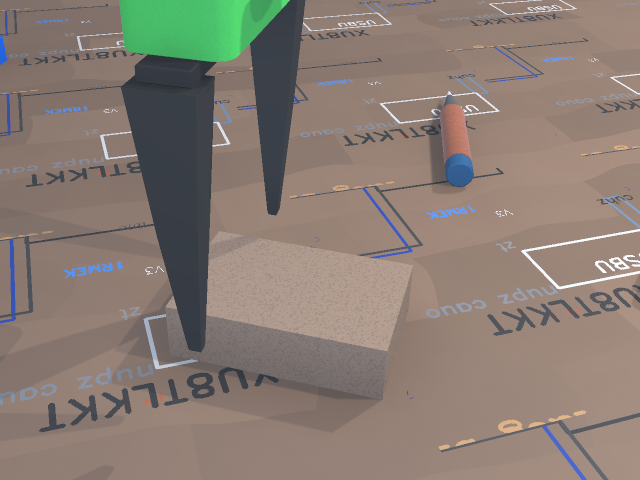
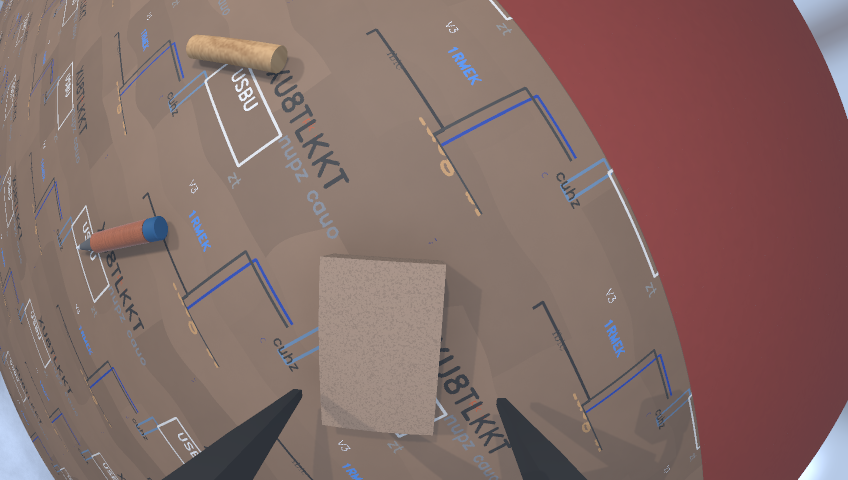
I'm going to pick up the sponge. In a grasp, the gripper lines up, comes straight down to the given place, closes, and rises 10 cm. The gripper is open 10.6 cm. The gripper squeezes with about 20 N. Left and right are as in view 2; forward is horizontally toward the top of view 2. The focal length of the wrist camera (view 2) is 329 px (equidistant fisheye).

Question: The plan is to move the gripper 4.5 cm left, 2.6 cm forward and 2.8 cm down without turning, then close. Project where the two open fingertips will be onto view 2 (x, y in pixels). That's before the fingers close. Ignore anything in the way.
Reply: (249, 329) and (413, 343)

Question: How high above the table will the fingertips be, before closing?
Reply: 1.2 cm

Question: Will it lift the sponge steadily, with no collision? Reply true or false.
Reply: false
